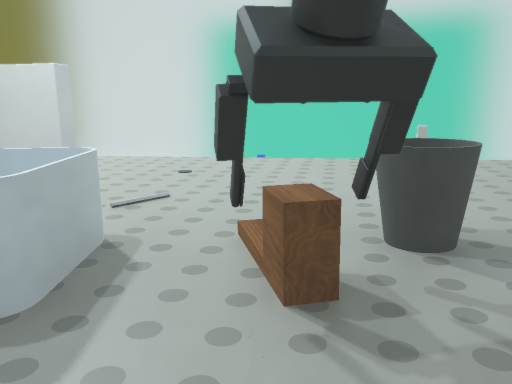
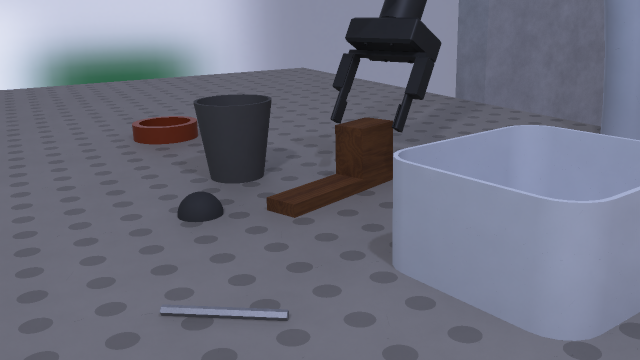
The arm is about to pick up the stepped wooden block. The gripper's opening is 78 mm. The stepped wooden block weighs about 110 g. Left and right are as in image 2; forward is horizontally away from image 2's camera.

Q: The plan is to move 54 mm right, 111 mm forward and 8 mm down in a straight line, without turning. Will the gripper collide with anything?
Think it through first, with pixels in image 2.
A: Path of the gripper's tip: [364, 125] to [401, 114]
Height above the table: 64 mm to 55 mm
Nothing is in the way.
Answer: No
